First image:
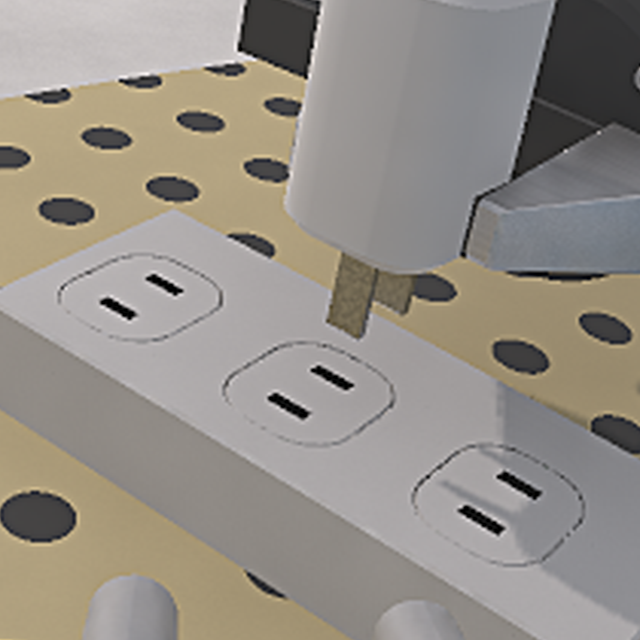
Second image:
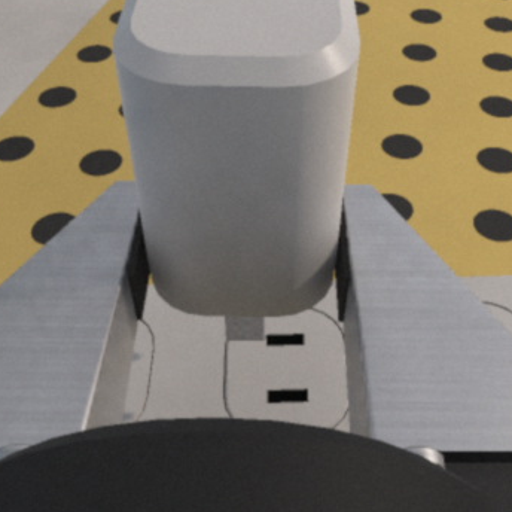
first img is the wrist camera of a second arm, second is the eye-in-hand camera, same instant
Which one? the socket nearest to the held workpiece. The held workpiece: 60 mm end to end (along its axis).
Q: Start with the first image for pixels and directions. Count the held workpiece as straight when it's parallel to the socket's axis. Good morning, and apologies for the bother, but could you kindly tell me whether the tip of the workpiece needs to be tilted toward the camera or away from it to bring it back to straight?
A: Away

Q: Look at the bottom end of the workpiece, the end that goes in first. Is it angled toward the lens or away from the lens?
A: toward

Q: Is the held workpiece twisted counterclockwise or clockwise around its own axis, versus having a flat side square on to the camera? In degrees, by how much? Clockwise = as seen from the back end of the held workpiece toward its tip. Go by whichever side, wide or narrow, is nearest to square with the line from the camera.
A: 28.2 deg clockwise

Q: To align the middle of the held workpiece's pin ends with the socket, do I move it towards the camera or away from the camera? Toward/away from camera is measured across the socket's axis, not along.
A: Away

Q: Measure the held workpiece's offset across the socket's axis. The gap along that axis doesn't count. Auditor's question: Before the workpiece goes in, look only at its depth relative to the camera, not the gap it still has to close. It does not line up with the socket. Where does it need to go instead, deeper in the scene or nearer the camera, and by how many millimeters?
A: Deeper in the scene, 3 mm

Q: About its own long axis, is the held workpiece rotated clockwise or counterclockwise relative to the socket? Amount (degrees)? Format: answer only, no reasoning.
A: 1.8 deg clockwise

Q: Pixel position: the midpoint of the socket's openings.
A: (311, 391)

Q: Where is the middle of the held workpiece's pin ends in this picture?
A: (367, 319)

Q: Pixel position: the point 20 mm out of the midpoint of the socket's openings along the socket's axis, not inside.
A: (334, 290)

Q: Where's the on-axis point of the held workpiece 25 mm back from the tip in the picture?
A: (400, 176)

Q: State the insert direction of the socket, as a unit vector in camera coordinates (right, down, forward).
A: [-0.11, 0.77, 0.63]

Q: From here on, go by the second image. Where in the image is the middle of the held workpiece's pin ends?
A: (246, 307)

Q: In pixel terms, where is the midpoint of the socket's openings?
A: (286, 366)

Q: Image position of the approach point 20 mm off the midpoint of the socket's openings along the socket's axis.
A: (286, 299)

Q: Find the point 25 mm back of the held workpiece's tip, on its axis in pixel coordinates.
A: (244, 205)

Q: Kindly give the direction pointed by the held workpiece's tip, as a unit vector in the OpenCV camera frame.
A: [-0.03, 0.72, 0.69]

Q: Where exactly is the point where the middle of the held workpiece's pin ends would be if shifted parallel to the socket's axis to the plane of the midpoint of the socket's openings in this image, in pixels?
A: (250, 368)

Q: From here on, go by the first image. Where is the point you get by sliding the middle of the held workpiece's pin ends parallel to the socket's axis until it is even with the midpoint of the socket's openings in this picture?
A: (344, 410)
